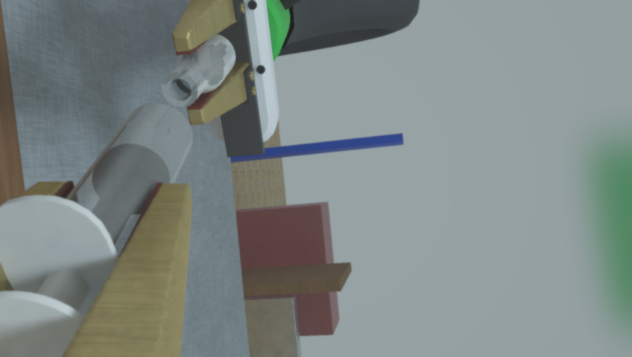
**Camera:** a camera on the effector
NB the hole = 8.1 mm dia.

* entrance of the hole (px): [179, 89]
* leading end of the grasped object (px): [173, 111]
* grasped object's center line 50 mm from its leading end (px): [122, 195]
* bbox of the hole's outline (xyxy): [168, 78, 191, 100]
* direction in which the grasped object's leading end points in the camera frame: [0.01, -0.53, 0.85]
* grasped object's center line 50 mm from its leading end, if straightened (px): [116, 173]
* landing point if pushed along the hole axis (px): [185, 98]

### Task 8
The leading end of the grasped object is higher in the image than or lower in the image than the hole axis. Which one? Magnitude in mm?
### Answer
lower, 3.0 mm

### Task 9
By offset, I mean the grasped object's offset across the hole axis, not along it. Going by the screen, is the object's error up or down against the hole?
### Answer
The error is down on the screen.

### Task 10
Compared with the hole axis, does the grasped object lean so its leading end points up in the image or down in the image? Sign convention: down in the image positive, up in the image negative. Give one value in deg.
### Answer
-6.8
